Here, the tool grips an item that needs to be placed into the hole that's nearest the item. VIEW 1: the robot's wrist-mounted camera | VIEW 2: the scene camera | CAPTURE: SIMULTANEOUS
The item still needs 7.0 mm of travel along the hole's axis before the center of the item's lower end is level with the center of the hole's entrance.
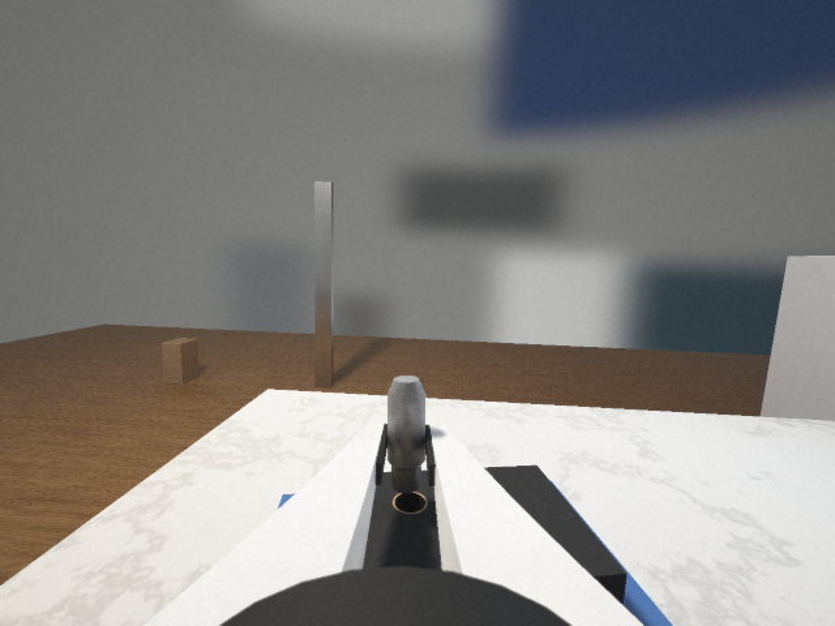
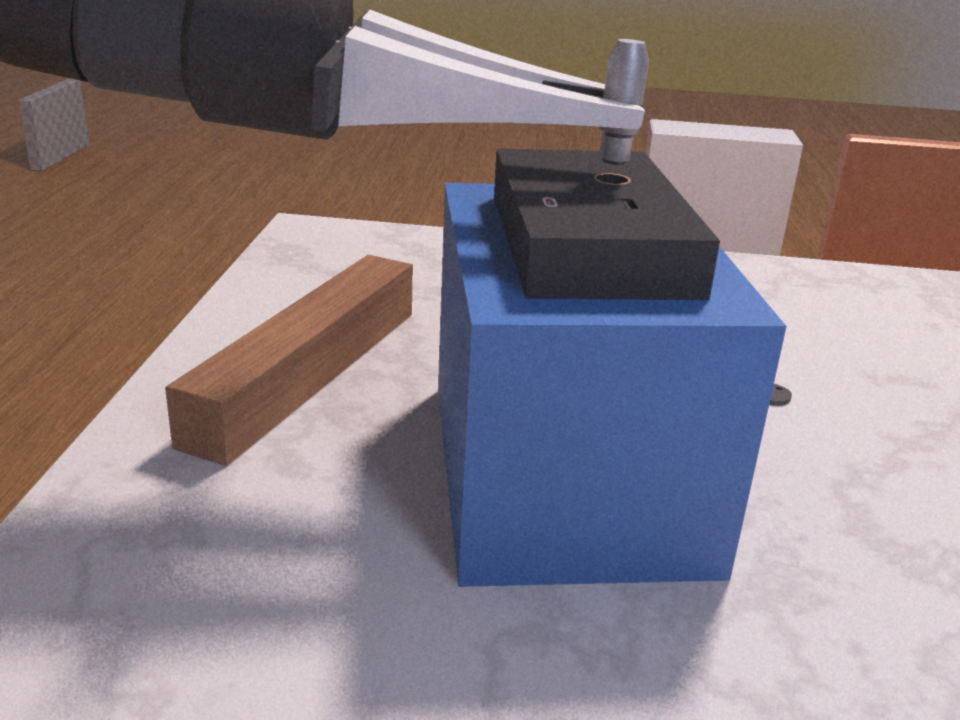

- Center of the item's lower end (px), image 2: [613, 162]
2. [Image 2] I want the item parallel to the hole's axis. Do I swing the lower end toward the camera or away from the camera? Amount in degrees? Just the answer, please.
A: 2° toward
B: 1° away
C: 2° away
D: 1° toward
C
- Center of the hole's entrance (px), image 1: [410, 502]
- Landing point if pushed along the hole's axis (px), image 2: [611, 177]
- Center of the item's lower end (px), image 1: [406, 488]
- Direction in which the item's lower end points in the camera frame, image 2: [-0.08, 0.89, 0.44]
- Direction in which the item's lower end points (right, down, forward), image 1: [0.00, 0.99, 0.11]
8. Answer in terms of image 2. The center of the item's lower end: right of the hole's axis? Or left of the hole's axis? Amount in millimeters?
0 mm
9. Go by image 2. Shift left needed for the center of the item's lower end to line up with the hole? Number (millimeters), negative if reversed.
0
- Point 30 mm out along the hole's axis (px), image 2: [620, 110]
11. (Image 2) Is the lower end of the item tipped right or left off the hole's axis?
Left
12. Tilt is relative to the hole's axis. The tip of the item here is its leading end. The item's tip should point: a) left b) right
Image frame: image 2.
b
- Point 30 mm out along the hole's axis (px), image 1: [412, 440]
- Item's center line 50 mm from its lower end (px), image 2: [631, 42]
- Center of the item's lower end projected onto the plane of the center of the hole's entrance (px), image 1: [405, 502]
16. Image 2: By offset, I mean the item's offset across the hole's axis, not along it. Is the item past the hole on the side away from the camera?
Yes
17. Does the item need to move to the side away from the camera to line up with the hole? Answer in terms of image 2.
No
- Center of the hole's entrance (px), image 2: [612, 178]
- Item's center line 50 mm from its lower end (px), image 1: [406, 380]
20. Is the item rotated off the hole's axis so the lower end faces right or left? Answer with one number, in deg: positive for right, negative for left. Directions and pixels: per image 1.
2
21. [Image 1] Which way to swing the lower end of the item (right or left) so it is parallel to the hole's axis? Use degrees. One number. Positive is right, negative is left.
-2
